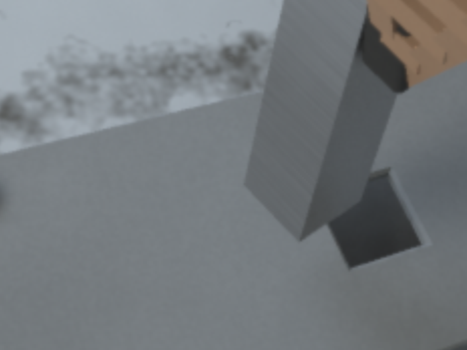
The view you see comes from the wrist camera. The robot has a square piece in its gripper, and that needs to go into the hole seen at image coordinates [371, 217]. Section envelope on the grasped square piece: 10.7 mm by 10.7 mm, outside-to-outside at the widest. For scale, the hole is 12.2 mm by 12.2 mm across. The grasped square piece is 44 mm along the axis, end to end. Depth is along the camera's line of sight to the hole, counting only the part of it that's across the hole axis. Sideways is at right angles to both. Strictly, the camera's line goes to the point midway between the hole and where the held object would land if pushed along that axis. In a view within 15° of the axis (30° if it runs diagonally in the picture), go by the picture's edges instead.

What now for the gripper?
Swing the square piece's top 4 degrees right and 4 degrees closer to the camera, pivoting on its tip. Turn it 17 degrees clockwise, as seen from its top. Move the square piece 9.8 mm right and 9.2 mm farther from the camera. Then push it straight in.
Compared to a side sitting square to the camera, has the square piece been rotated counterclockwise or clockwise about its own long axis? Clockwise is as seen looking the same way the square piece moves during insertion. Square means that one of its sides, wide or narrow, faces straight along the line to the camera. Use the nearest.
Clockwise
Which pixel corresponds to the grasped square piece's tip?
(302, 193)
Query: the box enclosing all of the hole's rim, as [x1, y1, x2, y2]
[315, 170, 427, 266]
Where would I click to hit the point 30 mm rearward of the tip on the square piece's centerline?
(347, 32)
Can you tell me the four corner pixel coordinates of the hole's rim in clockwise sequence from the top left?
(315, 192), (390, 170), (427, 242), (351, 266)
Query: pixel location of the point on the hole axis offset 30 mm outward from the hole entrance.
(432, 97)
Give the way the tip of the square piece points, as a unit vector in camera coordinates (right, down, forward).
[-0.19, 0.66, 0.72]
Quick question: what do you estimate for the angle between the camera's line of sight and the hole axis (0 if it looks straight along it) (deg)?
33 degrees
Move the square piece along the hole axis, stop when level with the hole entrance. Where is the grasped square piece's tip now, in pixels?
(283, 239)
